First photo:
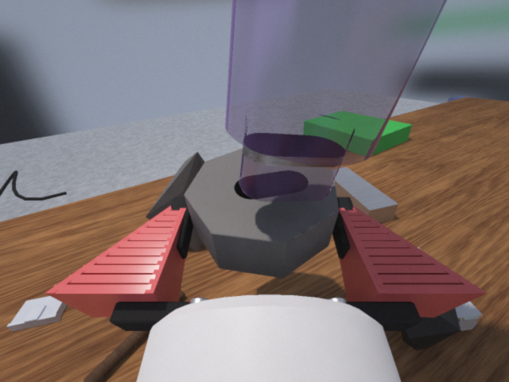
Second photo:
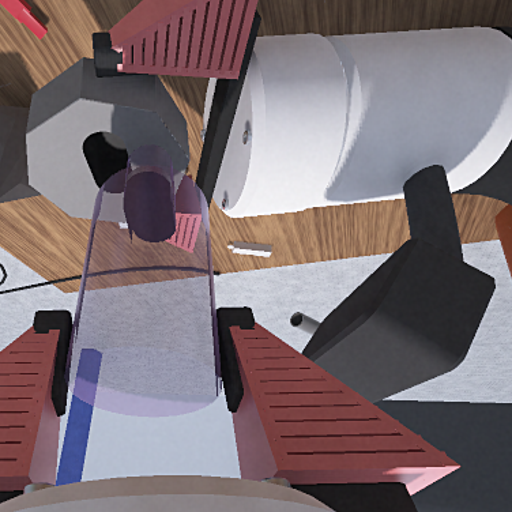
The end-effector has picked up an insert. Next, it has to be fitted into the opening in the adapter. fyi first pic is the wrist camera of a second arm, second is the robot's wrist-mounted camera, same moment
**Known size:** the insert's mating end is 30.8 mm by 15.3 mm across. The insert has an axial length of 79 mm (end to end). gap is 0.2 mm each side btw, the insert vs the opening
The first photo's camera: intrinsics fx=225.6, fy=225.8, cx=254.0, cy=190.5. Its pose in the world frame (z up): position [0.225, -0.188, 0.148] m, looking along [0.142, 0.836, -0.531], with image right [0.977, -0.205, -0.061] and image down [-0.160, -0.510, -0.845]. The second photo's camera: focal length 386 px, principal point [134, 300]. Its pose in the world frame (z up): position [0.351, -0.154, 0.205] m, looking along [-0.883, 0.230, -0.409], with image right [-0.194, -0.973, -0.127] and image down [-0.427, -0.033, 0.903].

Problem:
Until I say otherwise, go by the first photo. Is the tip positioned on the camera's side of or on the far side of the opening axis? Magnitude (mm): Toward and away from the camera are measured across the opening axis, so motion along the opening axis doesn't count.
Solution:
Camera's side, 15.5 mm
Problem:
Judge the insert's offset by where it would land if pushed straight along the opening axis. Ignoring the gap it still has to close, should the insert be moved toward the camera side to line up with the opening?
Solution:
No
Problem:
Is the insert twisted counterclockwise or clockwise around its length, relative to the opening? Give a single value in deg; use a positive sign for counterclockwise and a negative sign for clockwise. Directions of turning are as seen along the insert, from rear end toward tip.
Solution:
-2
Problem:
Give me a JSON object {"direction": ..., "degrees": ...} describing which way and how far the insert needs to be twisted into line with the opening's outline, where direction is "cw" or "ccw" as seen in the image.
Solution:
{"direction": "ccw", "degrees": 2}
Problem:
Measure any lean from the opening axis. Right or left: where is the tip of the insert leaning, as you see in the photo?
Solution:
left
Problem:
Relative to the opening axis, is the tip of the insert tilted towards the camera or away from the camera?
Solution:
Towards
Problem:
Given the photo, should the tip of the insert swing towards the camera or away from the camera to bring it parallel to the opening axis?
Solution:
Away
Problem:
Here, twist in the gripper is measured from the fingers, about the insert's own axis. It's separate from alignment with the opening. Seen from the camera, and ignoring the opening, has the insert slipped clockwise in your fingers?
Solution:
No
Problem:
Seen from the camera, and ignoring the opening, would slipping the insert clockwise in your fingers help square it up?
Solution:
Yes
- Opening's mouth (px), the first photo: [271, 183]
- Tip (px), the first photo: [284, 187]
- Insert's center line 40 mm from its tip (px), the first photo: [321, 45]
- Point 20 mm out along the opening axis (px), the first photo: [272, 140]
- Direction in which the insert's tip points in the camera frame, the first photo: [-0.13, 0.80, 0.58]
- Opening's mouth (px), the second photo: [109, 165]
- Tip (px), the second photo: [152, 181]
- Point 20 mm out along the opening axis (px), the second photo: [108, 207]
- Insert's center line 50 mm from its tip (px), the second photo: [147, 292]
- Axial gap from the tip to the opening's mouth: 10.7 mm
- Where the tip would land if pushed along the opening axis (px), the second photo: [152, 159]
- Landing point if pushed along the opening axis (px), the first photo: [282, 210]
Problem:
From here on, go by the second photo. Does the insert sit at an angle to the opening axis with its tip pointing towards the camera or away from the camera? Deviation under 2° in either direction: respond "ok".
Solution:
Away
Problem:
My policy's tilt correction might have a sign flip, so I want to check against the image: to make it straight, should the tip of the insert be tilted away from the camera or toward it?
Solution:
The tip should be tilted toward the camera.
